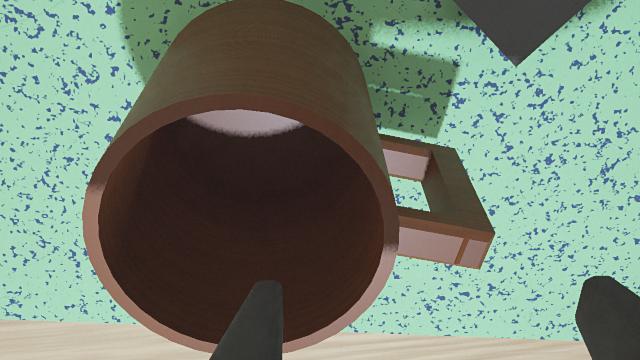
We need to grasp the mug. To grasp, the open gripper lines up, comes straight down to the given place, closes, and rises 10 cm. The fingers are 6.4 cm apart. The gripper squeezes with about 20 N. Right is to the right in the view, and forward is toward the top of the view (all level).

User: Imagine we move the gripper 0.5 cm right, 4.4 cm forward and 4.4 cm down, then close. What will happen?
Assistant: A finger hits the mug on the way in.
